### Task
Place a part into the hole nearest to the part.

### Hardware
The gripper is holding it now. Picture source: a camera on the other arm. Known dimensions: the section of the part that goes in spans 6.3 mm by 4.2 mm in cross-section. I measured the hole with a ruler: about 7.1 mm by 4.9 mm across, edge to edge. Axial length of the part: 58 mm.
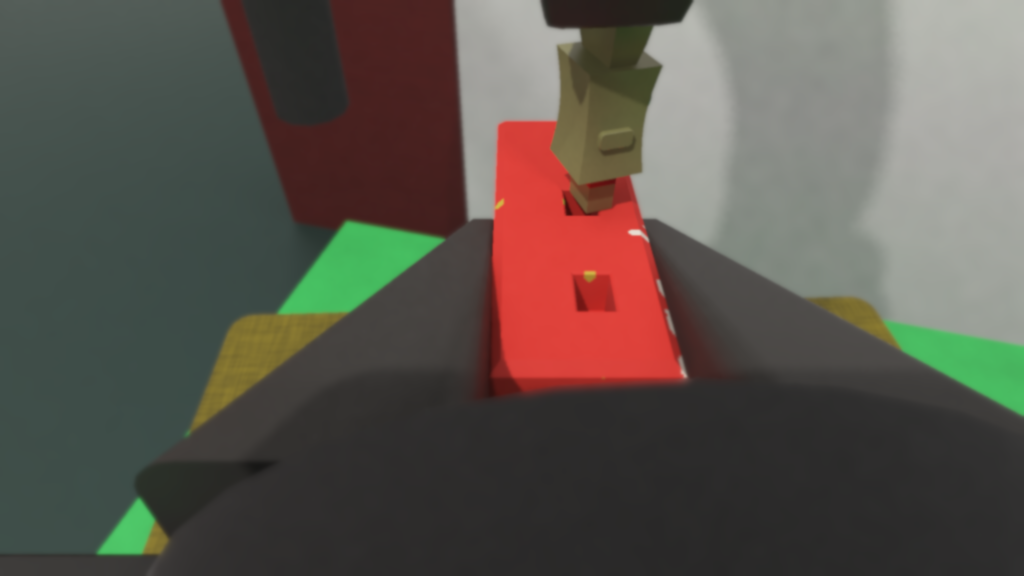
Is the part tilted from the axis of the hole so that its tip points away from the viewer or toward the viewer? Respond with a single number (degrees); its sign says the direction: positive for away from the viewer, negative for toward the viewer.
+1

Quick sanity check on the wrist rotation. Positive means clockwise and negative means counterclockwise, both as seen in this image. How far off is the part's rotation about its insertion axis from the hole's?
-19°

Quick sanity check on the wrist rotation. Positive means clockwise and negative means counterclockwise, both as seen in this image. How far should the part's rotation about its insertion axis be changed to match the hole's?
19°

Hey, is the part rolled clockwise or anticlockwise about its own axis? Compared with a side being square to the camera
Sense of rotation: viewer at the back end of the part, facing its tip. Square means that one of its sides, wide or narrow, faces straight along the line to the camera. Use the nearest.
Anticlockwise

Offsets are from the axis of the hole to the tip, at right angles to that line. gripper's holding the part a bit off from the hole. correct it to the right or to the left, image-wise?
to the left

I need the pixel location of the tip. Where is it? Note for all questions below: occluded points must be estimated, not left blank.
(589, 200)

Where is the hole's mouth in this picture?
(580, 201)

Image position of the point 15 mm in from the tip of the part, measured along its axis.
(601, 108)

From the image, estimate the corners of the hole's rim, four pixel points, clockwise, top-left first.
(563, 189), (594, 189), (598, 214), (566, 214)

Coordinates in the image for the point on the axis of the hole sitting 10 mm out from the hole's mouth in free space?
(586, 142)

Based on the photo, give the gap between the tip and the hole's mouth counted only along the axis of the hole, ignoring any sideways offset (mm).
0.2 mm

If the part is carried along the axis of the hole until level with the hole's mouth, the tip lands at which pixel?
(589, 201)
